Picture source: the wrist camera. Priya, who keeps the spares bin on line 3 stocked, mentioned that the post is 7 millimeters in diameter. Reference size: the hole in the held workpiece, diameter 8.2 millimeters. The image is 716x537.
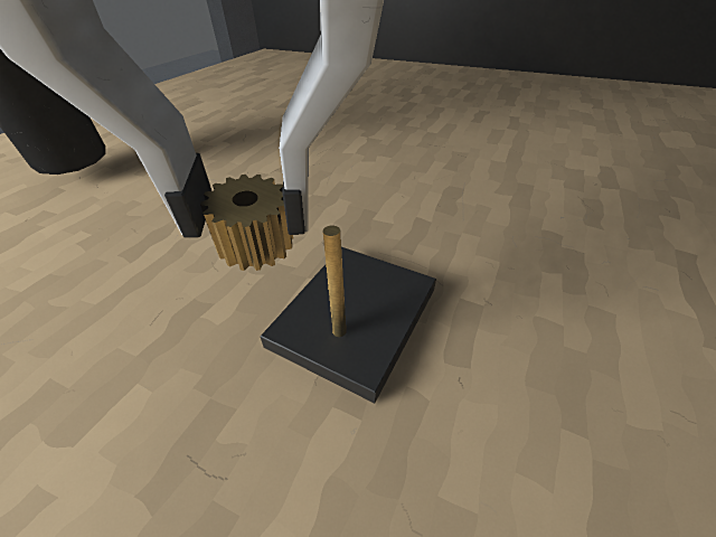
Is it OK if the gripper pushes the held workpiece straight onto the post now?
No. Tilt the held workpiece's back end 2° left and 7° away from the camera, pivoting on its leading end. Shift the held workpiece 28.9 mm right and 4.4 mm away from the camera. Then push it straight on.
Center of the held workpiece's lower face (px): (255, 242)
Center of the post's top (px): (331, 230)
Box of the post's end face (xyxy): [322, 225, 340, 235]
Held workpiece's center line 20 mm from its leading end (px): (245, 198)
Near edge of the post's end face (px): (333, 235)
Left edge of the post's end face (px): (322, 231)
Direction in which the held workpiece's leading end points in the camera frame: [-0.05, 0.65, 0.75]
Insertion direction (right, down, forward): [0.01, 0.74, 0.67]
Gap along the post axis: 3.0 mm
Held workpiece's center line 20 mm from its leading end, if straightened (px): (242, 194)
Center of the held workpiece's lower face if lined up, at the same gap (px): (331, 224)
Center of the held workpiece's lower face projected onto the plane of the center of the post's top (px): (257, 248)
